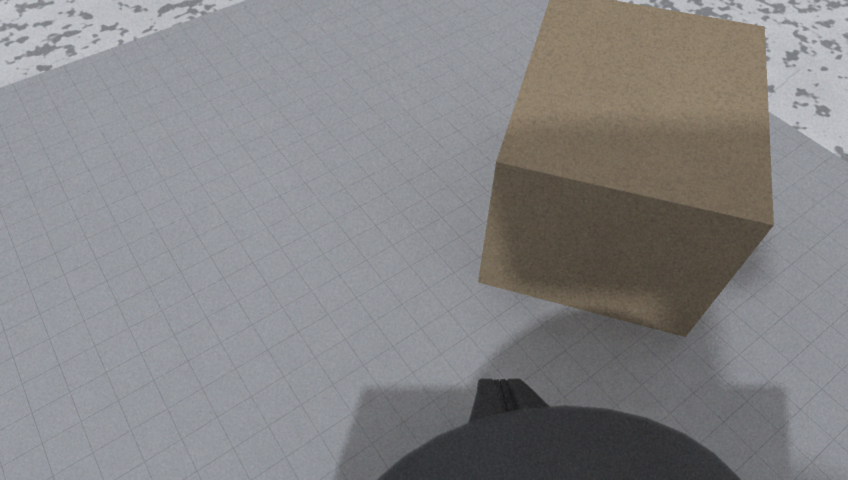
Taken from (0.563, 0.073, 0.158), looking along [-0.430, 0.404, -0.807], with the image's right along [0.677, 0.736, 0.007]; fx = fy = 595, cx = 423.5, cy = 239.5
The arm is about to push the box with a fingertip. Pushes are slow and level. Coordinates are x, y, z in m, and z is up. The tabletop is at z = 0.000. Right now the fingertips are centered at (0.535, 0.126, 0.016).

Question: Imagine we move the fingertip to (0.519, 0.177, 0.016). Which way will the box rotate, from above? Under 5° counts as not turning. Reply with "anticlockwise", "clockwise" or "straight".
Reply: straight

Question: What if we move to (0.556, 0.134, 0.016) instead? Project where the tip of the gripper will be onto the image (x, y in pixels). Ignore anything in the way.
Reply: (585, 433)

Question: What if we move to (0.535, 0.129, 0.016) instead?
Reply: (507, 383)

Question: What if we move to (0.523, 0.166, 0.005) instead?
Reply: (559, 292)

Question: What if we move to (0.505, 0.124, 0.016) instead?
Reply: (413, 320)
